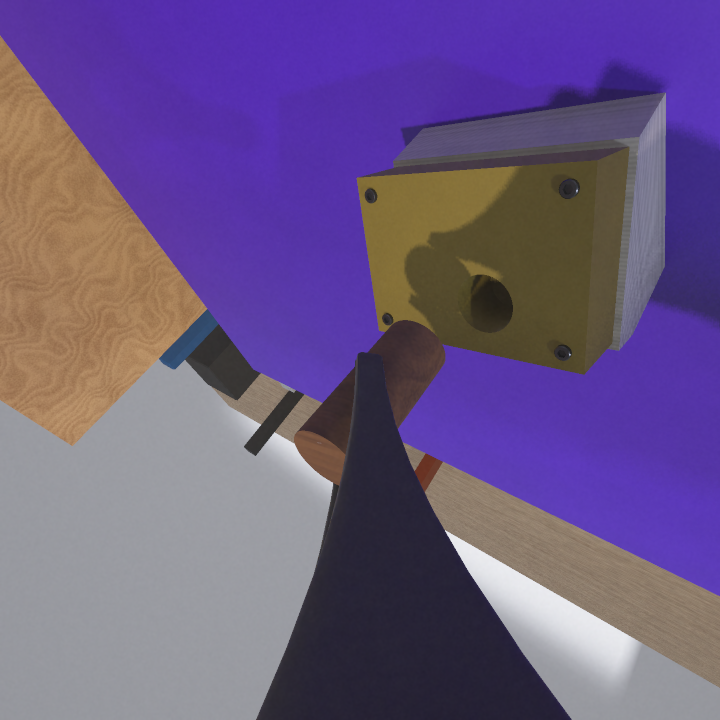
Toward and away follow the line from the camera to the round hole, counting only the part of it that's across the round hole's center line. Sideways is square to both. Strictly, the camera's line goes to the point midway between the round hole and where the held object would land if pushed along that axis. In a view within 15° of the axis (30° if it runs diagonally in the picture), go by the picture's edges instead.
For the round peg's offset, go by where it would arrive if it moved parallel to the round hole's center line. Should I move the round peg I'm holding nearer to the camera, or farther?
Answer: I should move it nearer.
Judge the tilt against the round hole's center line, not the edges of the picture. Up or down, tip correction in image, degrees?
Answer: Down 14°
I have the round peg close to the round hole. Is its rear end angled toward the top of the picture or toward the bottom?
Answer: Bottom
